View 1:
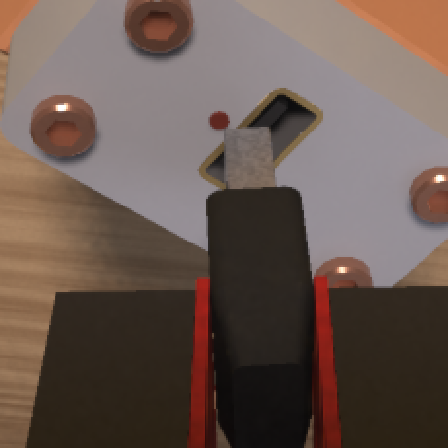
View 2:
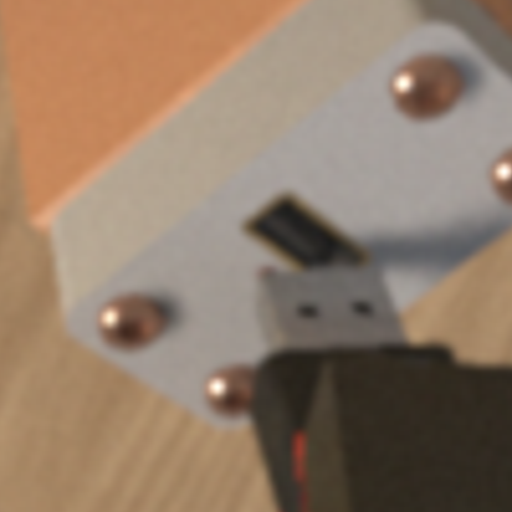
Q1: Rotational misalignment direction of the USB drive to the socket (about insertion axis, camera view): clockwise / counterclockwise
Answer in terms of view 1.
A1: counterclockwise

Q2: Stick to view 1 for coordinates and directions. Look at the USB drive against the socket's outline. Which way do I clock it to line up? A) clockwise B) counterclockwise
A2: A

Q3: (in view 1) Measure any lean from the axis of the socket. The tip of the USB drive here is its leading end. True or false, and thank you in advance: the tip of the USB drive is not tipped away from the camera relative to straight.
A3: True

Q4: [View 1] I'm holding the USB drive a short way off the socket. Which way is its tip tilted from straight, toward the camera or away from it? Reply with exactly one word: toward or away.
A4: toward

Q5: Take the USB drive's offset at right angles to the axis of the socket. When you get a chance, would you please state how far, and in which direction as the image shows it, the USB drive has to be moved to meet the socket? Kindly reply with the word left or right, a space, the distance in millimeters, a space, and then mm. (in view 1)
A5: right 2 mm

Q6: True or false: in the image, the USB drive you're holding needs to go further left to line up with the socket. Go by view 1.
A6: False
